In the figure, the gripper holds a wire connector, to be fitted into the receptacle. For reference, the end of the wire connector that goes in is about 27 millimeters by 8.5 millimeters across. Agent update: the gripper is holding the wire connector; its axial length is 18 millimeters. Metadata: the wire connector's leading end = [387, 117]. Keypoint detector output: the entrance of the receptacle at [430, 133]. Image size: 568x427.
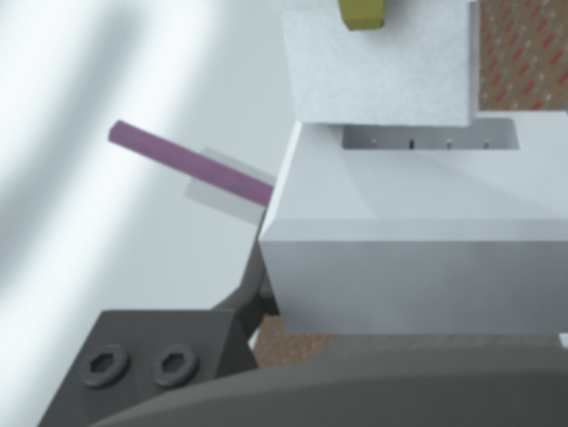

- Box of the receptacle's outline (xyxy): [340, 117, 524, 150]
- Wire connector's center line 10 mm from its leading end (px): [382, 50]
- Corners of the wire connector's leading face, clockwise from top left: [295, 123], [320, 110], [479, 112], [469, 127]
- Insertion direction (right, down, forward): [0.00, 0.74, 0.67]
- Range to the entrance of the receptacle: 7.5 cm
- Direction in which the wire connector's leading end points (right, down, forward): [0.06, 0.91, 0.42]
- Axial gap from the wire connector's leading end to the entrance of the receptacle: 2.9 mm
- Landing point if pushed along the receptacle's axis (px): [387, 133]
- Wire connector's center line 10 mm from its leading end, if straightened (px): [385, 55]
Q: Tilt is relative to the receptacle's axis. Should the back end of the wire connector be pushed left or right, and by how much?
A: Right, 3°
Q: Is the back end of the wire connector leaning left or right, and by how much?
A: Left, 3°
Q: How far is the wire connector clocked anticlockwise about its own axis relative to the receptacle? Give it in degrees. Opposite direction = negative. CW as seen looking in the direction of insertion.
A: -16
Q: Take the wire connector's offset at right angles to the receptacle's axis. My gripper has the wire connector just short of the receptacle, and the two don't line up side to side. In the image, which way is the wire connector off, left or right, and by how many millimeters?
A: Left, 6.8 mm
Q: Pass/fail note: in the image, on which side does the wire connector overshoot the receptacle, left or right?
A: Left
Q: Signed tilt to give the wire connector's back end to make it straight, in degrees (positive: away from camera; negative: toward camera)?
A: -17°
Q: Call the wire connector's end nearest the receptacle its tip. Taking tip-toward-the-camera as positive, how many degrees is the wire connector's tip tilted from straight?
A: 17 degrees
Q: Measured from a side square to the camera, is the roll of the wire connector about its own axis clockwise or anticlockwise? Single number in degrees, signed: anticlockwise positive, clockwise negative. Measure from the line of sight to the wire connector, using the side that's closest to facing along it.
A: -20
